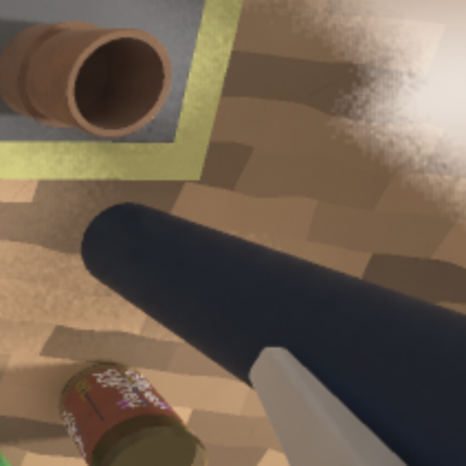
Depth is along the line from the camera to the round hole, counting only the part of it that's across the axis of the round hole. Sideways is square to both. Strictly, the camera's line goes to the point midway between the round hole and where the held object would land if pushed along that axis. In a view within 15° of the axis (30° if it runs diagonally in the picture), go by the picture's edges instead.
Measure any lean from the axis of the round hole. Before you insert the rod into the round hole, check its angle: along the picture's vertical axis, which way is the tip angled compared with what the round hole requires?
Down

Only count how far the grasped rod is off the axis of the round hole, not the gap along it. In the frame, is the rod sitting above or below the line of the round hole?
Below

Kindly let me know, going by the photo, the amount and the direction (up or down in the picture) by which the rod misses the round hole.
Down, 28.9 mm

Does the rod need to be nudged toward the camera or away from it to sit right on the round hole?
Toward it

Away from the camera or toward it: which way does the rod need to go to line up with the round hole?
toward
